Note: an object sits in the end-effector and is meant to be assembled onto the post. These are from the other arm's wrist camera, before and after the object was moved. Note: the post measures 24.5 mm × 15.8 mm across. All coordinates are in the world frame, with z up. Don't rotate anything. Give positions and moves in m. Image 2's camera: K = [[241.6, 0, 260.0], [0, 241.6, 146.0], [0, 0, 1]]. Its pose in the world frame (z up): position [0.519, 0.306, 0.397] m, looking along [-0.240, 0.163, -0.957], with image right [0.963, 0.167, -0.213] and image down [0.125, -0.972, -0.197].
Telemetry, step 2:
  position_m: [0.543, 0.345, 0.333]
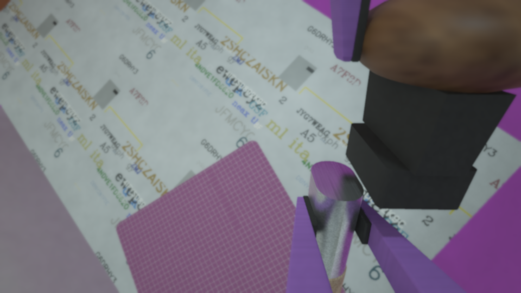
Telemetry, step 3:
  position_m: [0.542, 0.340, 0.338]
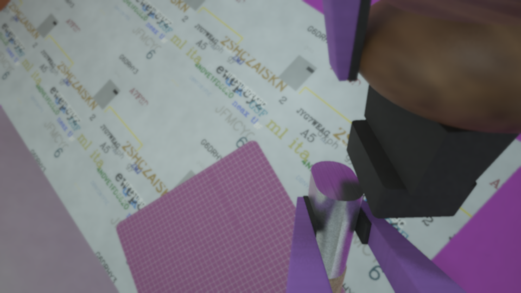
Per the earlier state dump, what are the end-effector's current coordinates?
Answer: [0.542, 0.340, 0.338]
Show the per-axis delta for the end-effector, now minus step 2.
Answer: [-0.001, -0.005, 0.005]
